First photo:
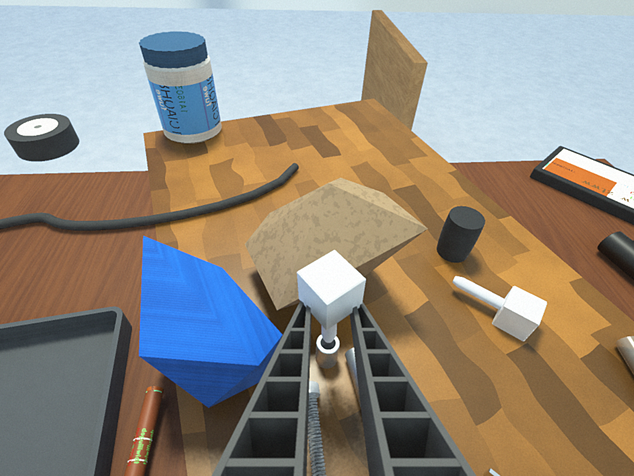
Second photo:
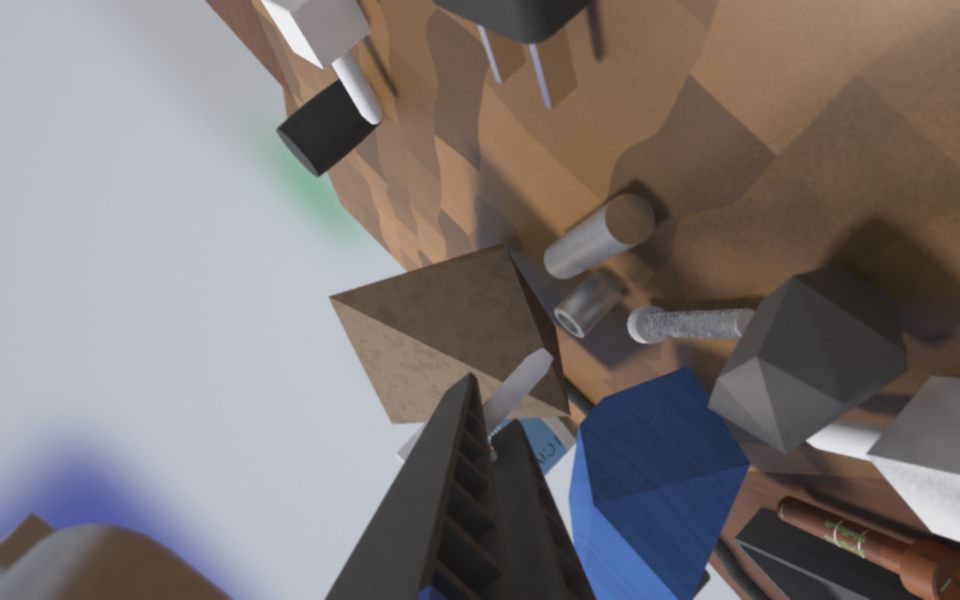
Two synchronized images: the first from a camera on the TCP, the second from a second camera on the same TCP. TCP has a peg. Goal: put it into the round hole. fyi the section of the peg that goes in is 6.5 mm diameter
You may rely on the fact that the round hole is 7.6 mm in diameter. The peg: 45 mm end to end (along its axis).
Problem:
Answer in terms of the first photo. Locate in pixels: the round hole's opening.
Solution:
(328, 342)

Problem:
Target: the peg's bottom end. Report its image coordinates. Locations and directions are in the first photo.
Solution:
(328, 338)

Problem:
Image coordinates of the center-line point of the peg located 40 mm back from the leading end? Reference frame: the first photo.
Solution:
(330, 283)

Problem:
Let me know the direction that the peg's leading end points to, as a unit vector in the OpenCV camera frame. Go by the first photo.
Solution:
[0.00, 0.69, 0.72]

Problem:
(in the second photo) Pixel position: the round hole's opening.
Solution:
(567, 323)

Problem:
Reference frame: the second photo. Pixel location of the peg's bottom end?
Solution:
(547, 353)

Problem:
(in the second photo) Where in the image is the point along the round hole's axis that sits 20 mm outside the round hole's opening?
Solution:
(515, 375)

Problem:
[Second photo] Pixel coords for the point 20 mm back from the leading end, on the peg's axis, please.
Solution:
(495, 409)

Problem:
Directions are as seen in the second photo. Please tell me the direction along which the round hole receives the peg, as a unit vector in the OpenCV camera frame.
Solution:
[0.71, -0.68, 0.18]

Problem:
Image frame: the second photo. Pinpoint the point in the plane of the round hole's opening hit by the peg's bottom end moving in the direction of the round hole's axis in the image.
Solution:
(574, 326)

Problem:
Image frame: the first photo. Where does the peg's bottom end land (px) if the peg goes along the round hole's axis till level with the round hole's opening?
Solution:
(327, 350)

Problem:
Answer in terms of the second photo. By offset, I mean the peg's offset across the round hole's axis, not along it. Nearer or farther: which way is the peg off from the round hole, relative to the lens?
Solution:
Nearer

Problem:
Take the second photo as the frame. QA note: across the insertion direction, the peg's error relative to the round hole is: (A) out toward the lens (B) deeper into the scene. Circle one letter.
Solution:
A

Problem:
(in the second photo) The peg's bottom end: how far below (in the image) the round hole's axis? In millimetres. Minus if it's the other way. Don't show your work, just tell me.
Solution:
1.8

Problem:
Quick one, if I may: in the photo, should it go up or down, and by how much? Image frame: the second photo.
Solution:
Up, 1.8 mm
